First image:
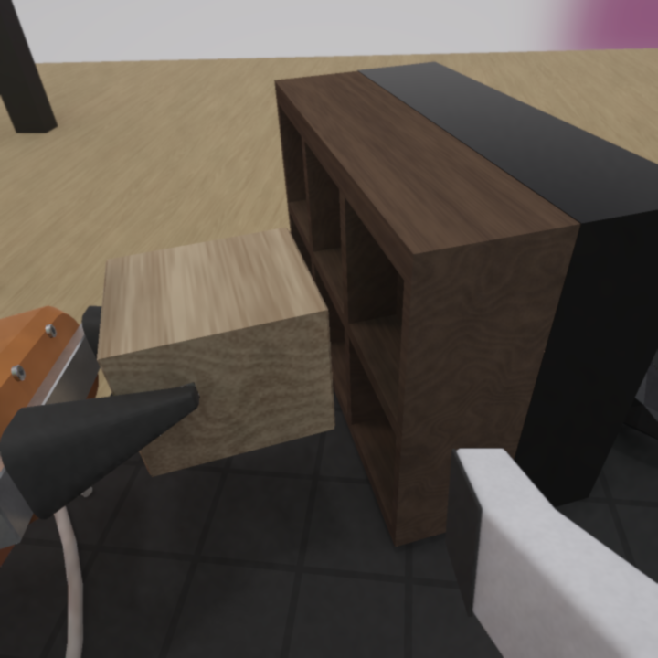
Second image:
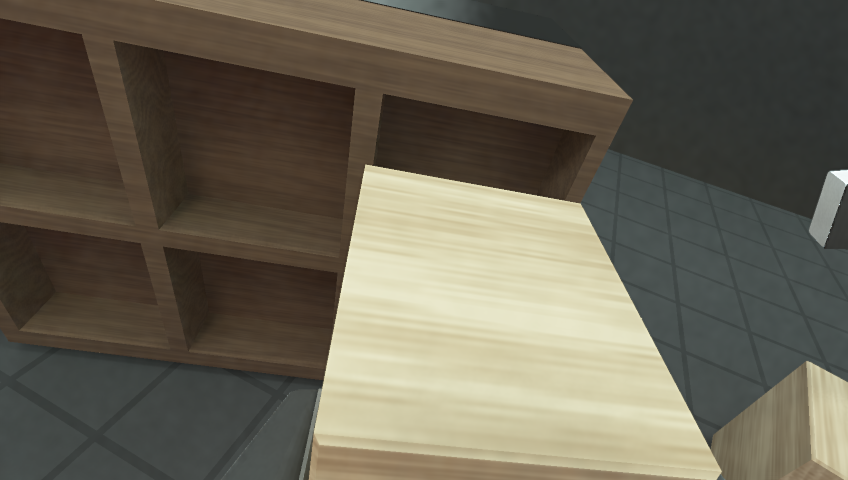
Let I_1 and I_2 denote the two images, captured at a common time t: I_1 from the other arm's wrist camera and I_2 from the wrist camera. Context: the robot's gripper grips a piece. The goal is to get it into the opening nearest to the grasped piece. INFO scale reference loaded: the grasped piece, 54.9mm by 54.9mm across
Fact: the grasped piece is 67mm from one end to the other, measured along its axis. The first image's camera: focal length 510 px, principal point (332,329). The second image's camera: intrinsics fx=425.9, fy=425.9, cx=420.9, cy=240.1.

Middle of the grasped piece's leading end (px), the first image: (311,326)
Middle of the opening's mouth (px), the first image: (370,307)
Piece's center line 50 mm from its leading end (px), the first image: (175,356)
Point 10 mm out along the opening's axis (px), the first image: (343,312)
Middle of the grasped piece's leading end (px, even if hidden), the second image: (448,263)
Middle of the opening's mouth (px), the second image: (464,205)
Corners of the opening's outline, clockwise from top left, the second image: (382,93), (596,135), (523,286), (359,260)
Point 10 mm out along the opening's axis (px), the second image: (466,224)
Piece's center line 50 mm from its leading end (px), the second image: (463,435)
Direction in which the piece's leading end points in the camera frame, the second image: [-0.01, -0.63, 0.78]
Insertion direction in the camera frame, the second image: [0.02, -0.62, 0.78]
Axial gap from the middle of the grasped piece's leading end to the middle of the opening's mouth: 21.5 mm
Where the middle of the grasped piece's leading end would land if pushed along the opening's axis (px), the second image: (446,219)
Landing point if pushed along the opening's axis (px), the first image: (366,315)
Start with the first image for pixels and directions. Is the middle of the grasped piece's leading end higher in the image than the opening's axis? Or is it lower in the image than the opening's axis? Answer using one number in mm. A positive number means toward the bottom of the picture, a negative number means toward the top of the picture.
2.6
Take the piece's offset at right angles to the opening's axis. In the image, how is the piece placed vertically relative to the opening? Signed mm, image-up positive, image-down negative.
-2.6 mm
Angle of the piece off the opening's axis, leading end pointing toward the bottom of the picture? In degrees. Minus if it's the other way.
-1.1
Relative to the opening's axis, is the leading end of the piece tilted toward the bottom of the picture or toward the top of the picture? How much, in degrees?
Up, 1.1°
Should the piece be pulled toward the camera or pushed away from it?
pulled
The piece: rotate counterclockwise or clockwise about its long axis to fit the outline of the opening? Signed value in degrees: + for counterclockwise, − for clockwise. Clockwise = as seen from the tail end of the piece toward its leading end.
1.0
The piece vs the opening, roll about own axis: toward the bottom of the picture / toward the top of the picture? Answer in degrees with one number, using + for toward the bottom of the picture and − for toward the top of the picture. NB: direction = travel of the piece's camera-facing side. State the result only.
1.0
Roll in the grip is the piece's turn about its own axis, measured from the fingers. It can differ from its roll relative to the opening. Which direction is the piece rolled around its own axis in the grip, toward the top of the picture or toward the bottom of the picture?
Down
